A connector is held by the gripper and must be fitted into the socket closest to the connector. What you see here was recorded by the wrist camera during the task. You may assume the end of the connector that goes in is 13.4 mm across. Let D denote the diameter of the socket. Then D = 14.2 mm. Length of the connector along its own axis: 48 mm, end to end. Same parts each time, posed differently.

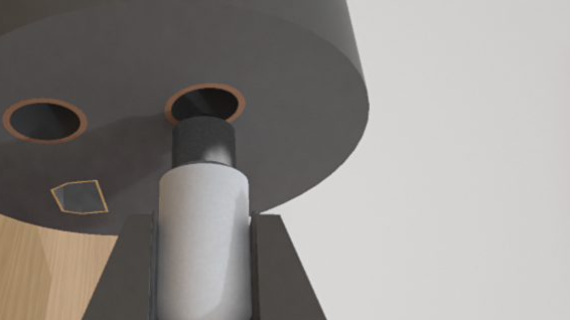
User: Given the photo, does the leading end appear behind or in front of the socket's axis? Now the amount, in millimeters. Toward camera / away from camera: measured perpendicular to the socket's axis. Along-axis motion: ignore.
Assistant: behind, 3.7 mm
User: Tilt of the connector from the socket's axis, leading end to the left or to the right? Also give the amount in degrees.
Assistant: right, 6°
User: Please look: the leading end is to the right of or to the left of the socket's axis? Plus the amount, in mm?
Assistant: left, 0.7 mm
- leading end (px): [203, 125]
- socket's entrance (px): [204, 107]
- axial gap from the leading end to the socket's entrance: 1.9 mm

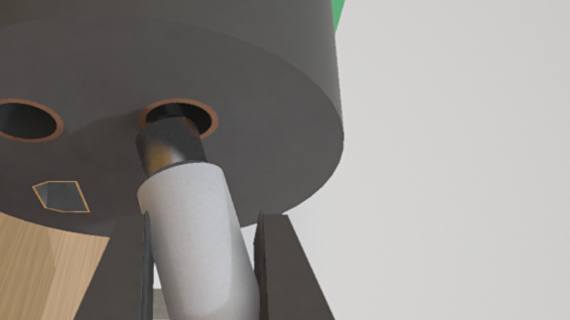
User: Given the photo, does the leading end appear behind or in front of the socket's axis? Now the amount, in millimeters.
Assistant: behind, 0.3 mm
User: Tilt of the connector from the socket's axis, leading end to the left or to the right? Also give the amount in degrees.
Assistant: left, 15°
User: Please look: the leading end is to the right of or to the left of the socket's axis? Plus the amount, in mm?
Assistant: left, 3.1 mm
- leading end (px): [164, 127]
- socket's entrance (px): [178, 121]
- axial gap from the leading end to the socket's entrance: 1.4 mm

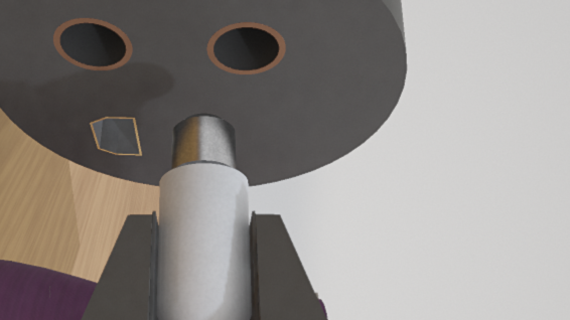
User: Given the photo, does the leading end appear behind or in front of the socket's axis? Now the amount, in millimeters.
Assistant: behind, 4.2 mm
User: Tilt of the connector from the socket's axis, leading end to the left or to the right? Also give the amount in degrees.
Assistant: left, 2°
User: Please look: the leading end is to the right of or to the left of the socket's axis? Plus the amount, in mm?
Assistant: left, 8.7 mm
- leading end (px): [203, 125]
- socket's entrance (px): [246, 49]
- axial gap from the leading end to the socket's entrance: 16.4 mm
